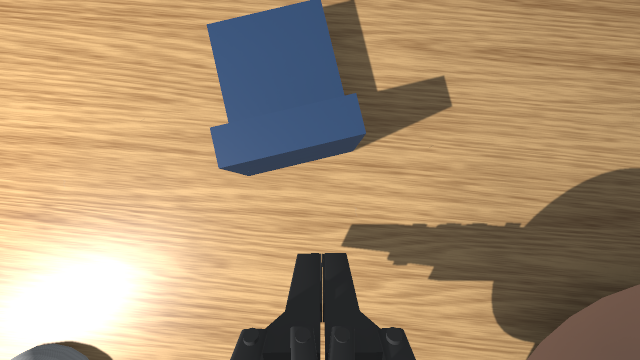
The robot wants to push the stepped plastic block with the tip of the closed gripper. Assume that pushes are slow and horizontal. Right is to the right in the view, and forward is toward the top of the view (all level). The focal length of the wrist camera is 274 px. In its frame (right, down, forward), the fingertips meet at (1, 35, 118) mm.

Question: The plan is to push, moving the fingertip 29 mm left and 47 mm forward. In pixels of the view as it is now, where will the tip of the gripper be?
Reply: (255, 153)

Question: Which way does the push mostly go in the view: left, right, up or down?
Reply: up

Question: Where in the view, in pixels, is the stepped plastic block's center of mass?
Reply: (285, 101)

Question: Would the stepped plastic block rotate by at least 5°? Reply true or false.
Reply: true

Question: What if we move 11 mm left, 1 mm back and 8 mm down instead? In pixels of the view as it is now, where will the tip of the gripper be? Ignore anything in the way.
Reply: (299, 261)

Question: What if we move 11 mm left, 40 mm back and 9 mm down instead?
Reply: (297, 346)
